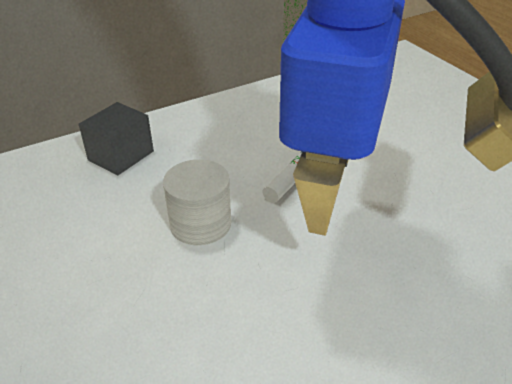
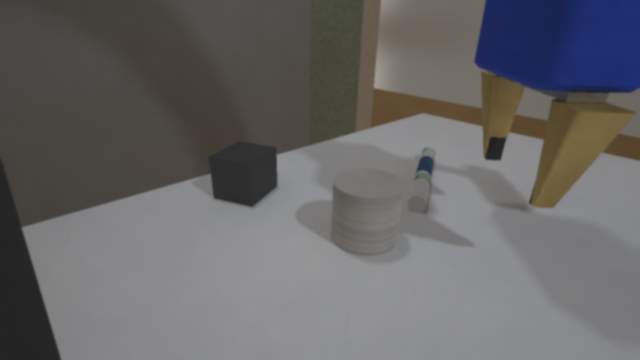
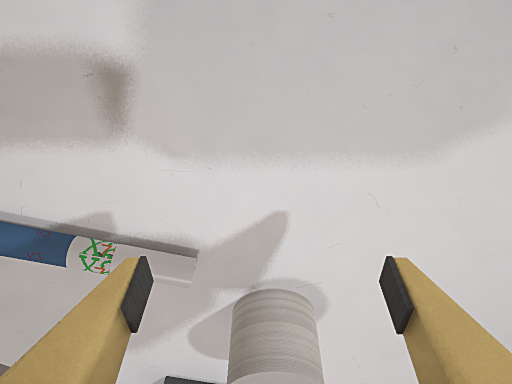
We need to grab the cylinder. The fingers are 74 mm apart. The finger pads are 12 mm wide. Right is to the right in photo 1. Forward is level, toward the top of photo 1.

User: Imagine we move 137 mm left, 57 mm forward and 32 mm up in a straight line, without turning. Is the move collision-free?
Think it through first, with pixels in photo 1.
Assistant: Path of the gripper's tip: (329, 195) to (148, 117)
Height above the table: 52 mm to 84 mm
Nothing is in the way.
Answer: Yes.
